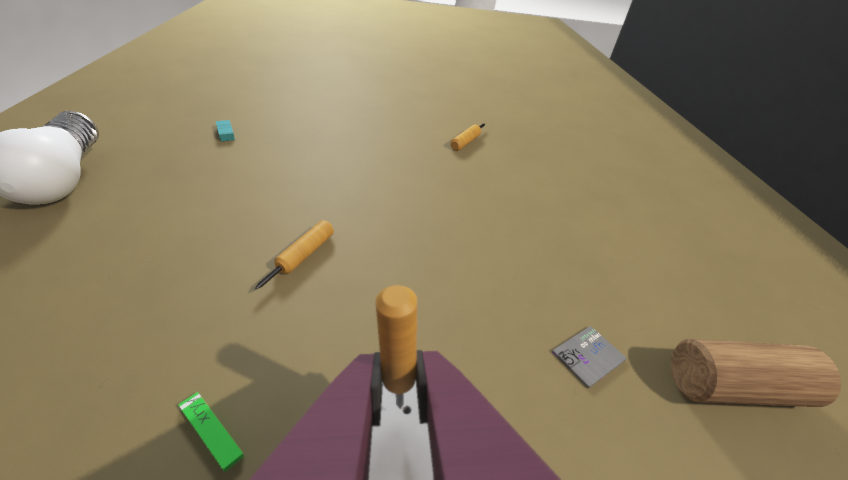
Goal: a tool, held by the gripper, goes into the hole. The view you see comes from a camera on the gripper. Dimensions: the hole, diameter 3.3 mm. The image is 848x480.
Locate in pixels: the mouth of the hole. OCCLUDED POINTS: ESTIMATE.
(406, 409)

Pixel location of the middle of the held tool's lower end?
(400, 408)

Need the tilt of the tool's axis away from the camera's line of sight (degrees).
26.2°

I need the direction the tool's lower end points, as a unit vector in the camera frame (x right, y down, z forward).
[-0.02, 0.75, 0.66]

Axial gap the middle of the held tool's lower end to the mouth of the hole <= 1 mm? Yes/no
No

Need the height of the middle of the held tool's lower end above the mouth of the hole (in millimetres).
6.6 mm

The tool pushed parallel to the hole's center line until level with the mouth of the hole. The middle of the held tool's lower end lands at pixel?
(399, 417)

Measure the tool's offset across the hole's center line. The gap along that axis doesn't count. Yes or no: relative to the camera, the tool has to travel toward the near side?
No

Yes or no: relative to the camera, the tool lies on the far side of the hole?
No

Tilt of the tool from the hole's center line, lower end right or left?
Right

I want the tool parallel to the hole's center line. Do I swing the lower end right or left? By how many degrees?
Left, 5.0°

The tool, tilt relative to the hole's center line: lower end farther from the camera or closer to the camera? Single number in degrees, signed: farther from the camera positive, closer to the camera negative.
1.3

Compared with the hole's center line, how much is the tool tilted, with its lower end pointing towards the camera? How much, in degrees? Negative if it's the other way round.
-1.3

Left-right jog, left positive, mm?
-2.6 mm

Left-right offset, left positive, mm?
2.6 mm

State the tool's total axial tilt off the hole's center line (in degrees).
5.1°
